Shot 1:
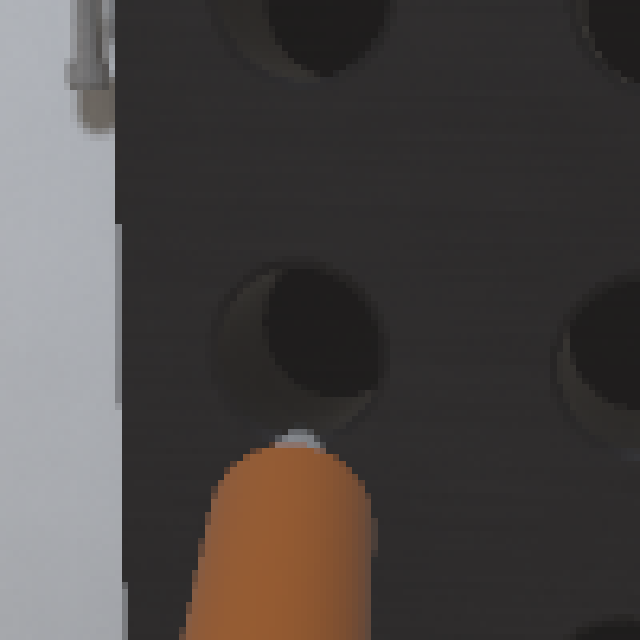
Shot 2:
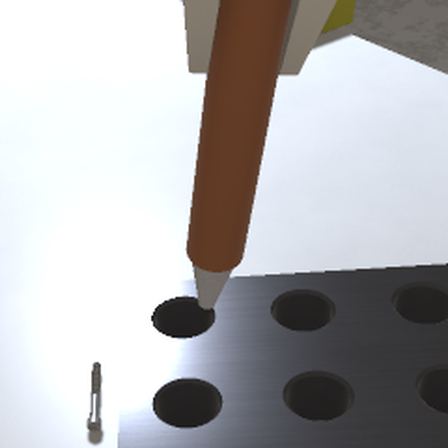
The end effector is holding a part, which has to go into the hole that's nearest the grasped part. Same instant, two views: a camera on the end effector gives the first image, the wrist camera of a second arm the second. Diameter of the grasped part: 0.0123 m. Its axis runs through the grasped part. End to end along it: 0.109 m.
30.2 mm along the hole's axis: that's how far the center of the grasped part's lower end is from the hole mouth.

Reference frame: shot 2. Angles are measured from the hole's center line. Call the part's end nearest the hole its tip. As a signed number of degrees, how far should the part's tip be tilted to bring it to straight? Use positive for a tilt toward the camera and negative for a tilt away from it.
+8.7°
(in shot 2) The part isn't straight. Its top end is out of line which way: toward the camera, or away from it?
toward
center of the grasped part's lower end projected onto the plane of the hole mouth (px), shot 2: [207, 408]
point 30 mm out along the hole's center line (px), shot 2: [182, 313]
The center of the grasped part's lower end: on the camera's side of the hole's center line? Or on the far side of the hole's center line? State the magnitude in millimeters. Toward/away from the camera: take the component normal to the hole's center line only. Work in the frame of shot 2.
camera's side, 2 mm
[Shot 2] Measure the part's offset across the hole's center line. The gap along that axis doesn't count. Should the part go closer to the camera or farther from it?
Farther
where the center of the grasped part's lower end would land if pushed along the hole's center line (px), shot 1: [348, 382]
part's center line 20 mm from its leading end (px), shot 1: [292, 513]
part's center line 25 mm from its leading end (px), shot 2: [216, 240]
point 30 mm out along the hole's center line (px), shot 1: [243, 398]
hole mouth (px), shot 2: [187, 402]
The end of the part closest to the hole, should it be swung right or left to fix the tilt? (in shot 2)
It should be swung right.
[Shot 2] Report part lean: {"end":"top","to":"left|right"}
{"end":"top","to":"right"}
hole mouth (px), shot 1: [298, 354]
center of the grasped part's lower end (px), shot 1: [301, 431]
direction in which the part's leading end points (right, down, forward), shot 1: [0.00, -0.46, 0.89]
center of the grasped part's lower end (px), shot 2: [204, 318]
